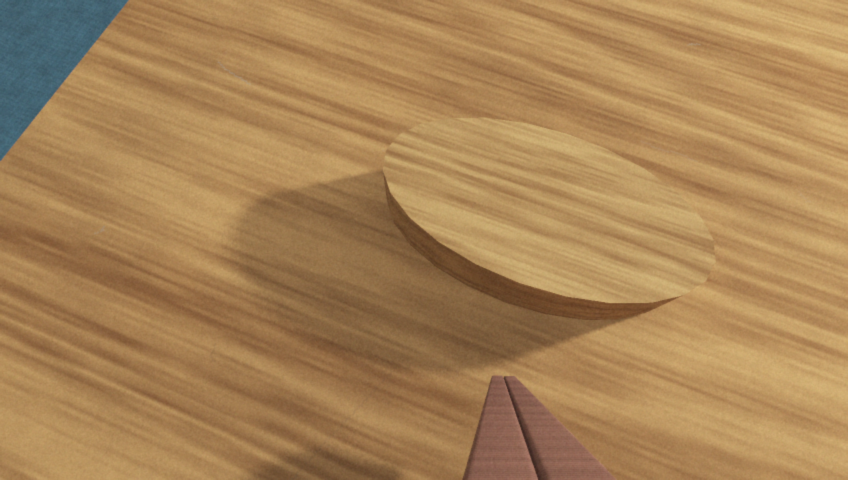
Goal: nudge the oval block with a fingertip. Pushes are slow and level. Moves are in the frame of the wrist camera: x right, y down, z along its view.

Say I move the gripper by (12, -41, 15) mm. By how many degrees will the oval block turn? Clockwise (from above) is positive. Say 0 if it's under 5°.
0
